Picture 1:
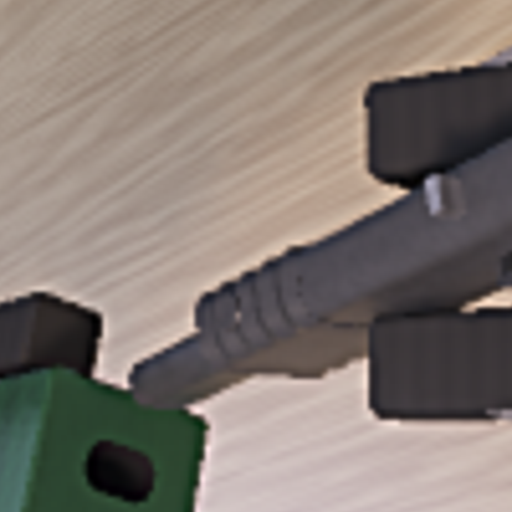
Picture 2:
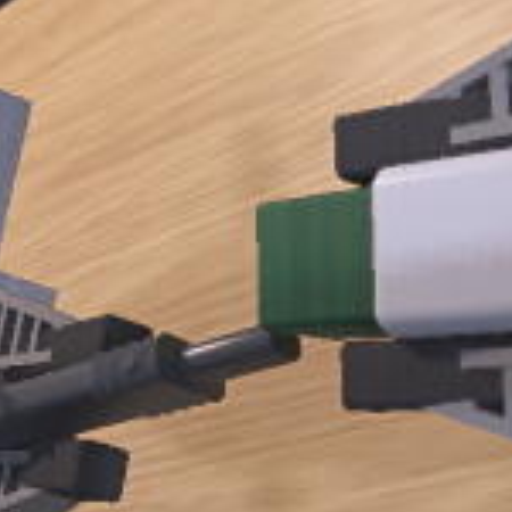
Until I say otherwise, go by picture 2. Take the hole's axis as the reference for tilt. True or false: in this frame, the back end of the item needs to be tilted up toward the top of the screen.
True

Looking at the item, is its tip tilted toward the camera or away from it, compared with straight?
away

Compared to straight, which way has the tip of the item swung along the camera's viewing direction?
Away from the camera

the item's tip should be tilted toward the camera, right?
yes

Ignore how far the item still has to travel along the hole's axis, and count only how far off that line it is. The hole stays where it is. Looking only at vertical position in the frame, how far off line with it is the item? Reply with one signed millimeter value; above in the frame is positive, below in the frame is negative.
-7.2 mm

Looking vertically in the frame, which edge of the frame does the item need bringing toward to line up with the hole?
The top edge

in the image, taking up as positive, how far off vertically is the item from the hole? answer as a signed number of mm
-7.2 mm
